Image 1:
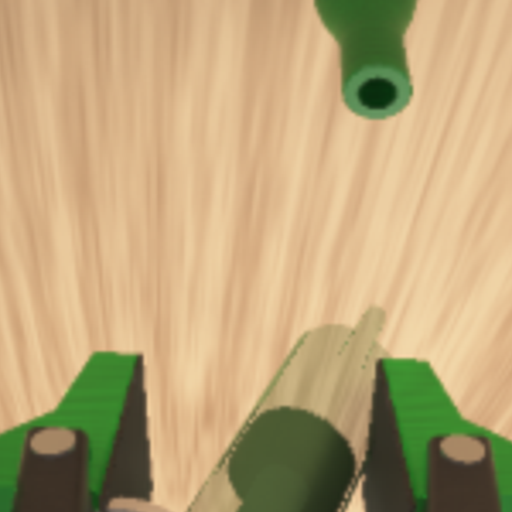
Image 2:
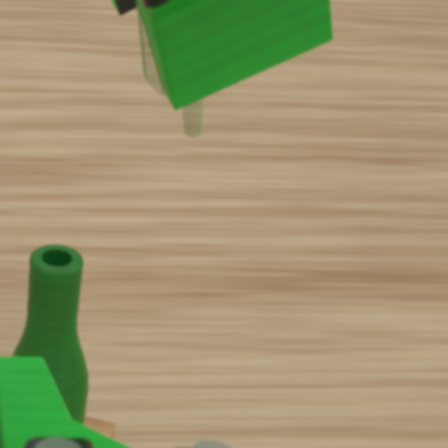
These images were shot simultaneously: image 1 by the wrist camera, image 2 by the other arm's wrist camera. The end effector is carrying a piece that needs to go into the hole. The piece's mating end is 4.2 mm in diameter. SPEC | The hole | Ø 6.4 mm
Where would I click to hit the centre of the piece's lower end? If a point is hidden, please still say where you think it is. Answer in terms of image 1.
(376, 314)
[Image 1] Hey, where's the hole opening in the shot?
(377, 93)
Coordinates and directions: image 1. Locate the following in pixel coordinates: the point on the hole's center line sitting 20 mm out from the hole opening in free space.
(387, 176)
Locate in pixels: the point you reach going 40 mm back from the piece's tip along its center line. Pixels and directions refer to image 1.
(285, 480)
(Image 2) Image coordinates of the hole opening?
(56, 257)
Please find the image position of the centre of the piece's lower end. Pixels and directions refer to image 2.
(193, 130)
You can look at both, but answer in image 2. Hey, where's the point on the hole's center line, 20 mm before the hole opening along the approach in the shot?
(64, 165)
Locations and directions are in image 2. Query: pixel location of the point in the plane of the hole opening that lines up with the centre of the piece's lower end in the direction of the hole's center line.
(170, 250)
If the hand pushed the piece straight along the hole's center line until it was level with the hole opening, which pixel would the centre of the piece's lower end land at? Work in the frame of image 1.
(367, 203)
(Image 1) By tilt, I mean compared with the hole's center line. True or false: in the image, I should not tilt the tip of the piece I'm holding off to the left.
False
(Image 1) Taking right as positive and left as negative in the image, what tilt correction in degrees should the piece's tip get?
-18°
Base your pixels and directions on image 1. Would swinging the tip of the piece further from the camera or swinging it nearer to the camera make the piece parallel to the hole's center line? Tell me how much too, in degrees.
Nearer, 22°
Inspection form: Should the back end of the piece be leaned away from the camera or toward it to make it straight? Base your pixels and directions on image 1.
The back end should be leaned 22° away from the camera.
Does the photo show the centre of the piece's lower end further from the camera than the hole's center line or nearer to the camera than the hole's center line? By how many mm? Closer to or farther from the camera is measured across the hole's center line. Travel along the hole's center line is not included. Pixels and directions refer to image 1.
Further, 24.0 mm
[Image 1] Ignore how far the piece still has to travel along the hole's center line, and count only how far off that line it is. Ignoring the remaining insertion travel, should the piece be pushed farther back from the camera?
No.
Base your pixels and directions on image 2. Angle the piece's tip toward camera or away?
toward
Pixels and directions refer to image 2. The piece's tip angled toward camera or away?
away
